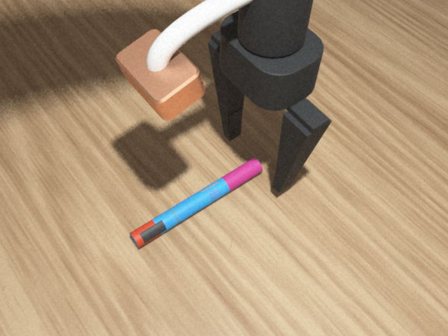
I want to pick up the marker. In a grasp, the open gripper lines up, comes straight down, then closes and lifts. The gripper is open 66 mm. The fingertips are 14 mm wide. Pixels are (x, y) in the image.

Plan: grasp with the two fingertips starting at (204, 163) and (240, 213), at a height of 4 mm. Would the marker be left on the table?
No
